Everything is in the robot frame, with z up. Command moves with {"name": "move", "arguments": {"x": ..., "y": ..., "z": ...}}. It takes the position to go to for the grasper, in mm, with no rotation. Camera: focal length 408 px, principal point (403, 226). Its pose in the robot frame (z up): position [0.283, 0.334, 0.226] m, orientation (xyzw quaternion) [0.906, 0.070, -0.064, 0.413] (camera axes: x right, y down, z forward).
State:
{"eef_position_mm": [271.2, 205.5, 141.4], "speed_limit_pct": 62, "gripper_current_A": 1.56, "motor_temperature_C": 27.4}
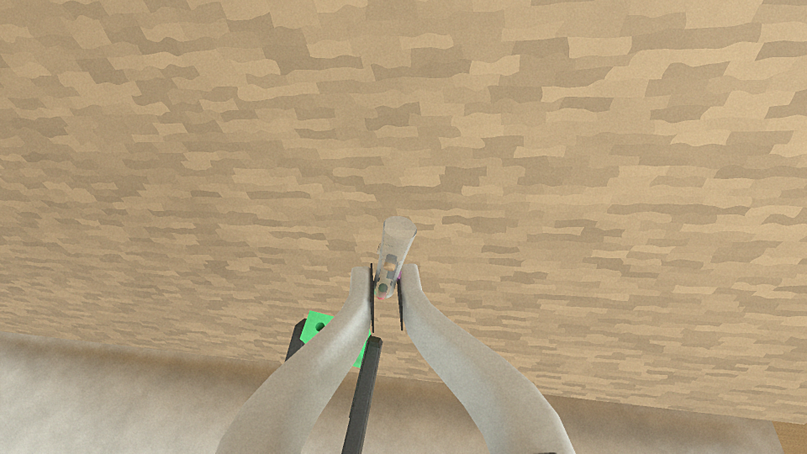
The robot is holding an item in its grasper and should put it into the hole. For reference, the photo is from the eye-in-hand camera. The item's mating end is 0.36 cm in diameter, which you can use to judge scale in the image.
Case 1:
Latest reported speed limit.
62%
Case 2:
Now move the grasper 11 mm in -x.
{"name": "move", "arguments": {"x": 260.2, "y": 205.5, "z": 141.4}}
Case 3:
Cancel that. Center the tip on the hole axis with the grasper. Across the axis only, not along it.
{"name": "move", "arguments": {"x": 247.0, "y": 201.6, "z": 155.5}}
